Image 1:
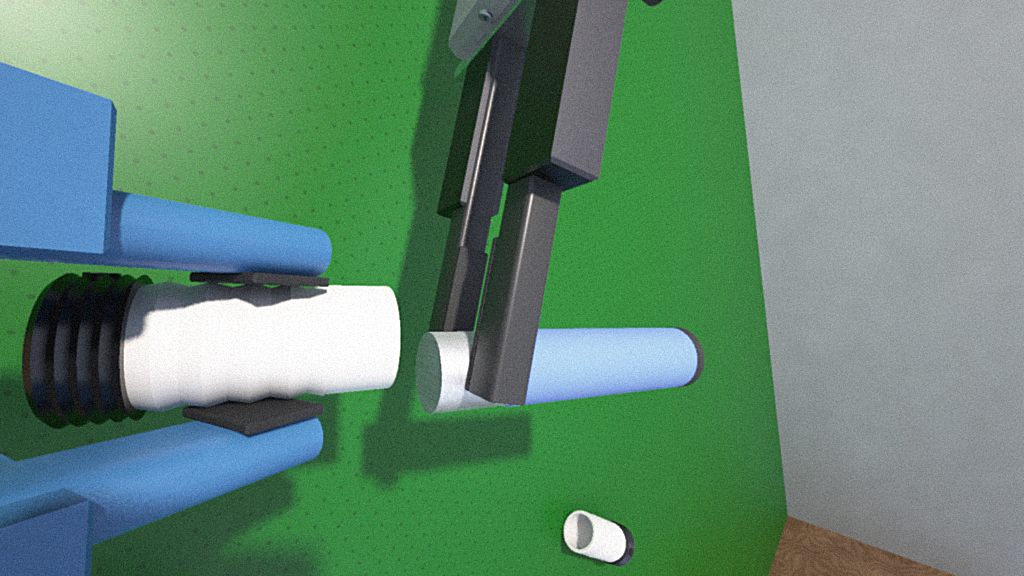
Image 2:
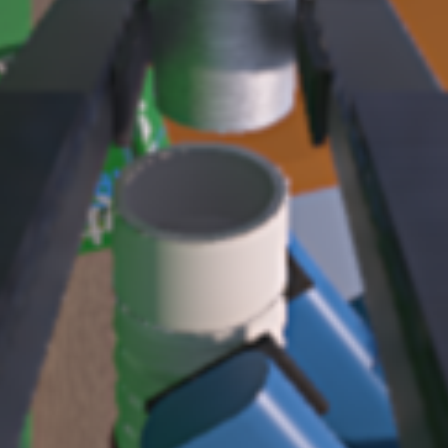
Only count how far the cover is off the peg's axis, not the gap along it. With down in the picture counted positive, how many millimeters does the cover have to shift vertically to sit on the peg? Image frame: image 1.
10.6 mm

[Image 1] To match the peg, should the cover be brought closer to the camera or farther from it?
Closer

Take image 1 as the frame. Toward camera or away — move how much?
2.2 mm toward the camera.

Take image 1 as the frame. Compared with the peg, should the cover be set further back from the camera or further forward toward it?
Further forward
